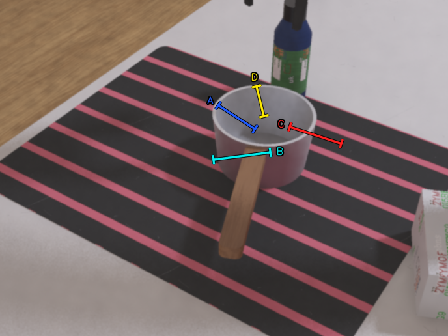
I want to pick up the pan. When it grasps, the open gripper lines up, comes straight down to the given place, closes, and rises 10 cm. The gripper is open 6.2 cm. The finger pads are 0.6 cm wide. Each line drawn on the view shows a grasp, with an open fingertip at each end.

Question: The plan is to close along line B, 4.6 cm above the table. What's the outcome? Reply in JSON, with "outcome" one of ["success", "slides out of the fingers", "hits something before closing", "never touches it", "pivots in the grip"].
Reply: {"outcome": "pivots in the grip"}
